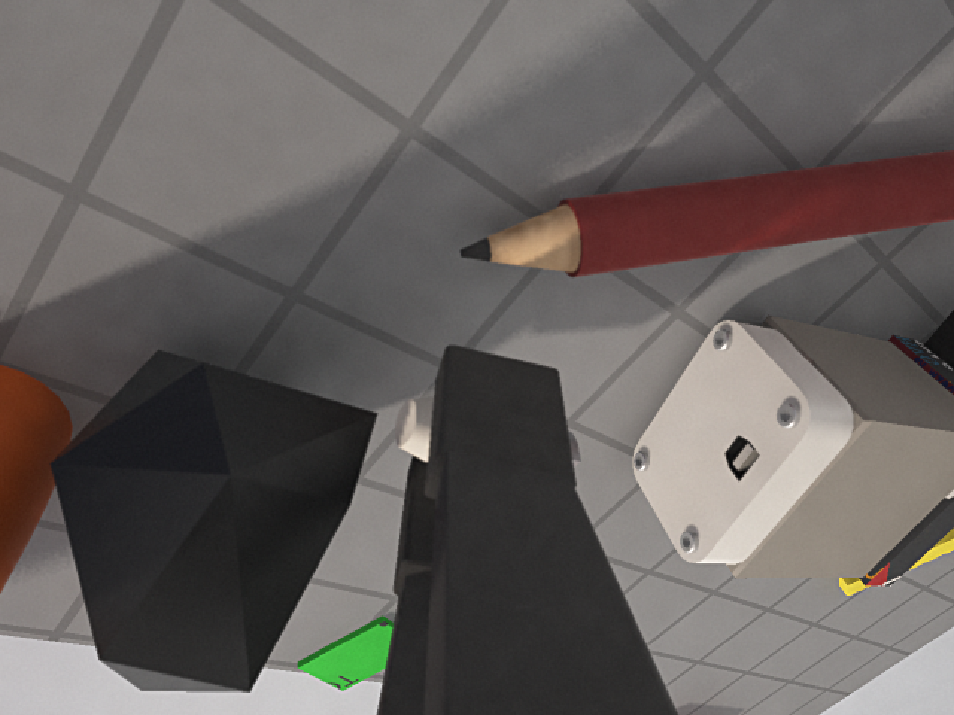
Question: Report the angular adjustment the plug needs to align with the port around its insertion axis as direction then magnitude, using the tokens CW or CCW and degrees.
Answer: CCW 19
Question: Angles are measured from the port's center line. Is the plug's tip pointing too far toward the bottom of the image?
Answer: Yes
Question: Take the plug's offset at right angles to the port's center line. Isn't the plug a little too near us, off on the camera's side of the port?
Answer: No
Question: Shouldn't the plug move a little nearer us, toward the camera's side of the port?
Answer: Yes
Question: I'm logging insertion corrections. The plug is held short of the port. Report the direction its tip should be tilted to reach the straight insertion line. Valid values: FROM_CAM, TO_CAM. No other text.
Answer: TO_CAM
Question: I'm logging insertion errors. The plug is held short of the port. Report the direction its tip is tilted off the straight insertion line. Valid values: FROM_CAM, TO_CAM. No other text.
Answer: FROM_CAM
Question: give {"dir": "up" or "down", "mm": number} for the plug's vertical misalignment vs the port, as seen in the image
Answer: {"dir": "down", "mm": 3}
